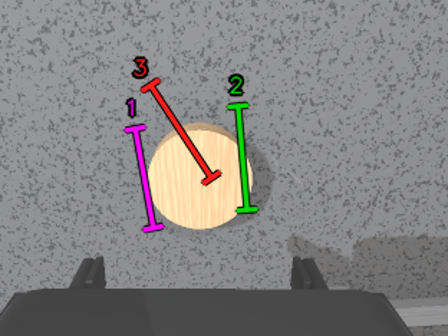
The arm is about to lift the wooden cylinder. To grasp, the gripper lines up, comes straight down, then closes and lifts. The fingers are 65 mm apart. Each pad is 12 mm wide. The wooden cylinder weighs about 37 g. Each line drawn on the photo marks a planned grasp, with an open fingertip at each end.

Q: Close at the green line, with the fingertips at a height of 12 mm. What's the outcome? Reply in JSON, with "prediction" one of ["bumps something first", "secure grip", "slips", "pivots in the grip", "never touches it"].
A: {"prediction": "slips"}
